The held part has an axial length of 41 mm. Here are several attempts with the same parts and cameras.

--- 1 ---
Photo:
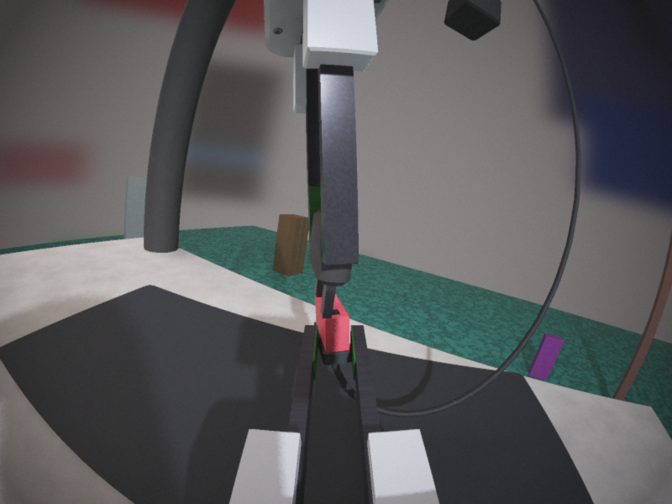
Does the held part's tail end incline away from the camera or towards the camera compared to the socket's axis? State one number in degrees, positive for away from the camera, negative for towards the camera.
-4
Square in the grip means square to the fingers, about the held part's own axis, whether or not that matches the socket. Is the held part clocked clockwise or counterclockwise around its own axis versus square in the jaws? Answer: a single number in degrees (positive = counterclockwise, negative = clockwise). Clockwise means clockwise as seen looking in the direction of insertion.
0
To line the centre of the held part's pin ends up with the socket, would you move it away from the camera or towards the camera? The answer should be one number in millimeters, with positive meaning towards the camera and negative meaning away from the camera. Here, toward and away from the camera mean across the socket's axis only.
-12
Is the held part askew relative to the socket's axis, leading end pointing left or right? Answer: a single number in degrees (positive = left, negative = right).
+9
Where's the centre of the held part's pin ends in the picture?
[321, 304]
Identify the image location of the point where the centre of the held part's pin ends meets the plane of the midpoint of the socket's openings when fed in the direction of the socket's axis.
[322, 313]

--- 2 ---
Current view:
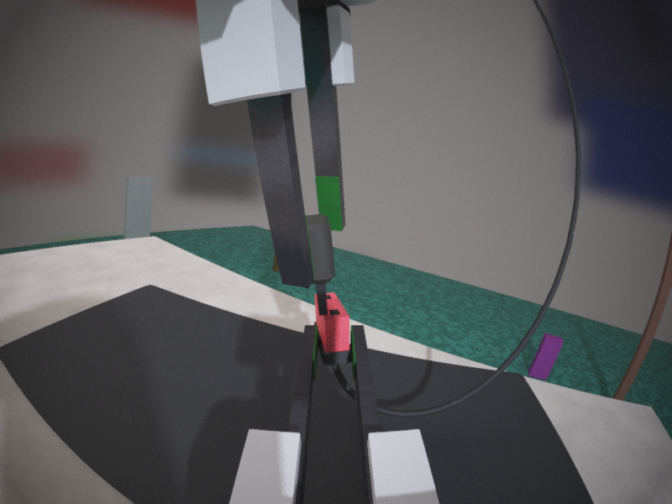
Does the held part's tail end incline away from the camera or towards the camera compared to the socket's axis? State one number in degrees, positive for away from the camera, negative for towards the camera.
-4
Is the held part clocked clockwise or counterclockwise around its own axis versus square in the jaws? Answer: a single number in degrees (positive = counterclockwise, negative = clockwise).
+24
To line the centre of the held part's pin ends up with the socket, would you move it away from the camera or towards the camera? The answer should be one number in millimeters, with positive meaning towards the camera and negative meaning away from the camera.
-4
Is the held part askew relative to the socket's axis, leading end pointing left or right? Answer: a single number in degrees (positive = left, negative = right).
-4
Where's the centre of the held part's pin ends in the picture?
[323, 302]
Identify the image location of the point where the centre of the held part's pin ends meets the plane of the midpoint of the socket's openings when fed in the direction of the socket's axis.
[323, 307]

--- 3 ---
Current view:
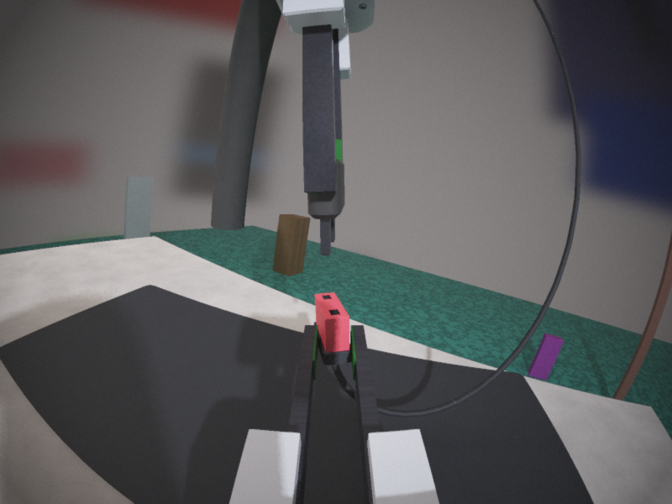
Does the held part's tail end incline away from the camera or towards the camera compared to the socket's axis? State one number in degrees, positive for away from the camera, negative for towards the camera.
-6
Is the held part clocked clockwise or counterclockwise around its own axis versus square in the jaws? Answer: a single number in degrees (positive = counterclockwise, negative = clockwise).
0
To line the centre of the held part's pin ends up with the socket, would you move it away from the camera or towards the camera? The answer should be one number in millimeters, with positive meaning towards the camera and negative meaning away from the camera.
0
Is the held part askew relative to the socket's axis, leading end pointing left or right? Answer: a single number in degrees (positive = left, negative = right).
+1
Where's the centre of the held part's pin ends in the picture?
[328, 246]
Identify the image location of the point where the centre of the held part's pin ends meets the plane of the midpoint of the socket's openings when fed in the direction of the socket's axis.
[330, 304]

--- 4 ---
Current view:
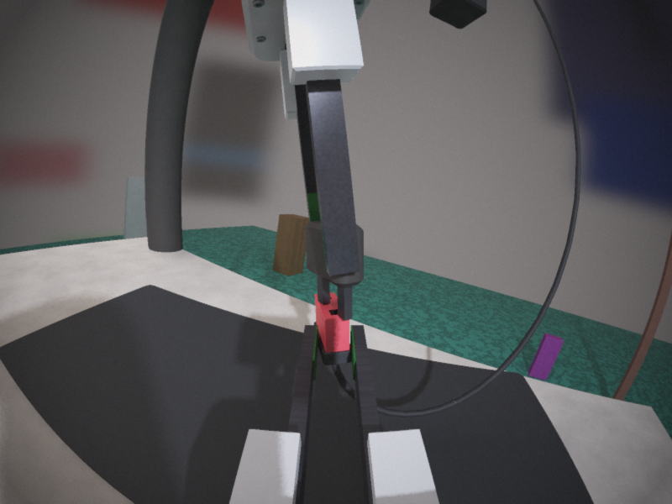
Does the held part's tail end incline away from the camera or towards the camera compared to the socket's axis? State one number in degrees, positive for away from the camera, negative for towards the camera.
0
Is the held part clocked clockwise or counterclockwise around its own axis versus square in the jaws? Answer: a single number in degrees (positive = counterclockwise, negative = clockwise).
+16
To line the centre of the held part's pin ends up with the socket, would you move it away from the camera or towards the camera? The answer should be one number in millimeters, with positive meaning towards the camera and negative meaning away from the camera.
-9
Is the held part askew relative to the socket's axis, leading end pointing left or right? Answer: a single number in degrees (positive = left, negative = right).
0
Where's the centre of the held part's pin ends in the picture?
[333, 310]
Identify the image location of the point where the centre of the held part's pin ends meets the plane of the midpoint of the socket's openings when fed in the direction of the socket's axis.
[333, 310]

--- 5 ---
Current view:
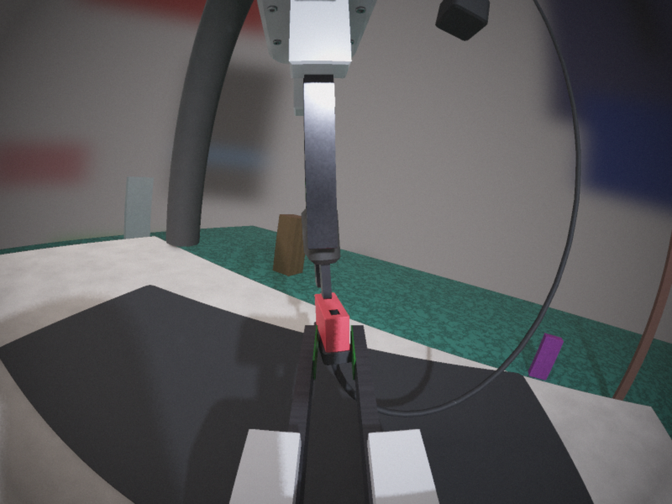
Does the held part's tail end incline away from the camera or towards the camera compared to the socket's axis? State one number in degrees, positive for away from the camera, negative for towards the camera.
+3
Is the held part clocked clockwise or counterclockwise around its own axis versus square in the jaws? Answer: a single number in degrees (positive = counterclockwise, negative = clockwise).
+5
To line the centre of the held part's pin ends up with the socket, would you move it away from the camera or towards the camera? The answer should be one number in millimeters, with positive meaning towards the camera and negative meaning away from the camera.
-1
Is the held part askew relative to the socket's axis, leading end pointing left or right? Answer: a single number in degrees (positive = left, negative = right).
-2
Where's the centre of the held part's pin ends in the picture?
[323, 291]
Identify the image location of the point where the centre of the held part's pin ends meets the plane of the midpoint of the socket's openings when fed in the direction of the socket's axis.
[323, 304]

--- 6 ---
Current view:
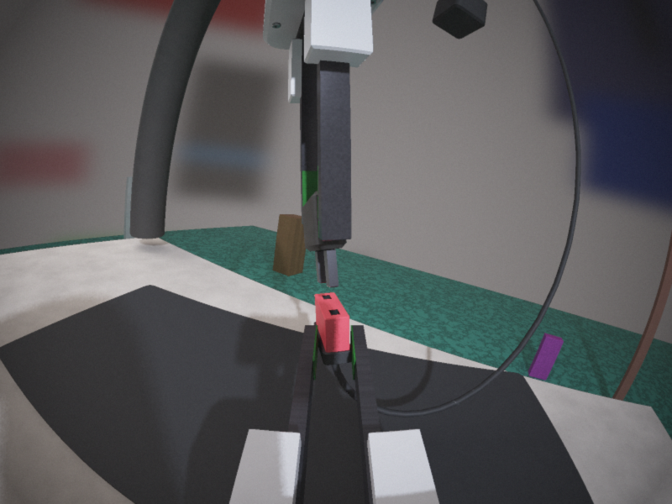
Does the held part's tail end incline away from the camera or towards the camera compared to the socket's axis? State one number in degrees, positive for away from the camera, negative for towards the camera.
+11
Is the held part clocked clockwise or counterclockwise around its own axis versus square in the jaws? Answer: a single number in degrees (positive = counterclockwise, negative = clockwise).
0
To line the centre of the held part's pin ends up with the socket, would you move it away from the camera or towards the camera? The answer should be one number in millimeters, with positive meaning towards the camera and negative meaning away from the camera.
-6
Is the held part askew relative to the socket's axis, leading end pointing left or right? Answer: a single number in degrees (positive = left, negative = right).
-3
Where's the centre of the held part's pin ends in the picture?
[327, 284]
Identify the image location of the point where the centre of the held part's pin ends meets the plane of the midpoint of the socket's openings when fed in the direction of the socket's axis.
[327, 308]
